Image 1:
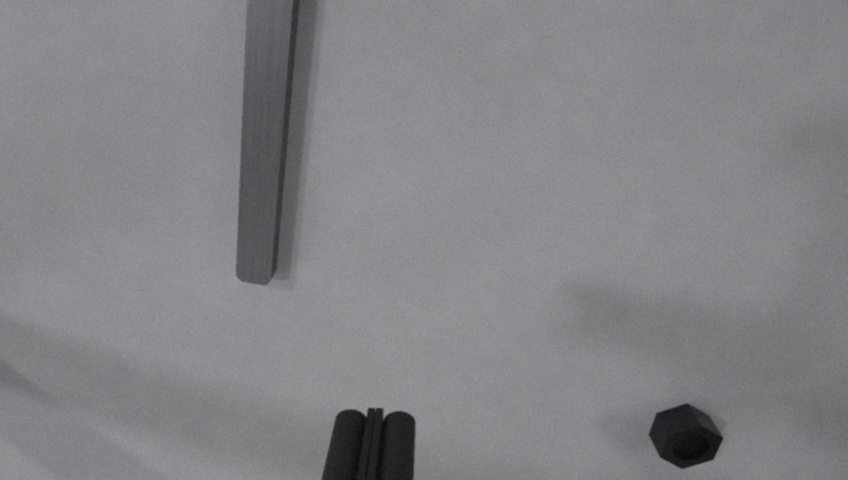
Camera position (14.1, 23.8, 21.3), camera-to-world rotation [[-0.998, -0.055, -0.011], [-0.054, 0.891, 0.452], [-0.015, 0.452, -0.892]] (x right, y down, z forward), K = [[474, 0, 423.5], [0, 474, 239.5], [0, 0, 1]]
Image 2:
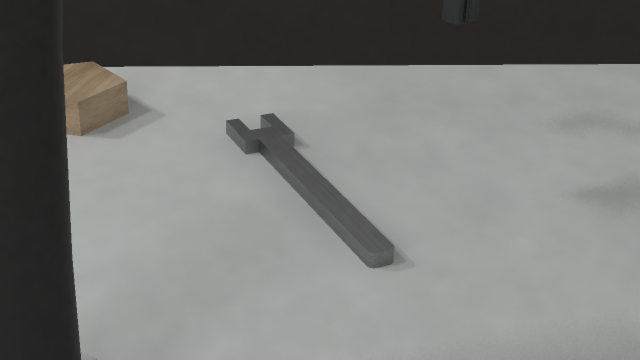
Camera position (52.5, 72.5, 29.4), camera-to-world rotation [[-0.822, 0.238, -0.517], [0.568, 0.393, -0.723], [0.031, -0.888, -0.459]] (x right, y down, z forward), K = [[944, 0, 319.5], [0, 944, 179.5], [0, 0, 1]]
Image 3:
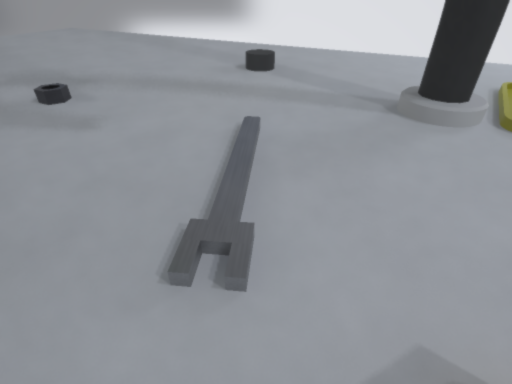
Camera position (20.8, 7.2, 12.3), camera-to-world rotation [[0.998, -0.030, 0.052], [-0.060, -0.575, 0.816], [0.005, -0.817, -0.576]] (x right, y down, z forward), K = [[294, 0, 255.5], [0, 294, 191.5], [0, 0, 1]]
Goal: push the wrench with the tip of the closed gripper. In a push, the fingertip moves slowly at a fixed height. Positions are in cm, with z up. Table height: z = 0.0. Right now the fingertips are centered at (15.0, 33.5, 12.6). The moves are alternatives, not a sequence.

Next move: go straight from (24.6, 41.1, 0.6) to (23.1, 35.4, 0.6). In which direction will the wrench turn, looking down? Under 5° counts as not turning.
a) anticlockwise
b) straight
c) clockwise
b

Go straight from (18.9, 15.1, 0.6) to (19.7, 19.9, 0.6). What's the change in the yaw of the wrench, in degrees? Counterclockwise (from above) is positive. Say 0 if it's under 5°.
0

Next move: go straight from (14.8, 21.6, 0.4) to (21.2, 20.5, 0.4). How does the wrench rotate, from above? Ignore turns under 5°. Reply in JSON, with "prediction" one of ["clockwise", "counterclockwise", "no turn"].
{"prediction": "counterclockwise"}

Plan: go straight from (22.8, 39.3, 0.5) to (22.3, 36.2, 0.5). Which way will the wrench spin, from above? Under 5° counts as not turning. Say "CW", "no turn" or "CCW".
no turn

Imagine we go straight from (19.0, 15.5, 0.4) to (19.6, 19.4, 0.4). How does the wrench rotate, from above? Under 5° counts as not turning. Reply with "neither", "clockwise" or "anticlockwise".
neither

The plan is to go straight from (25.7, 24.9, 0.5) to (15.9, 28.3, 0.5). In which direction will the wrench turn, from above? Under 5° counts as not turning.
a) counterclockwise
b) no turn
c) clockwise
a

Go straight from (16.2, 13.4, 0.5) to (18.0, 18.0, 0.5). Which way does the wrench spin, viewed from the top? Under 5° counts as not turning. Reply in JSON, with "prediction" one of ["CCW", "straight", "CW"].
{"prediction": "straight"}
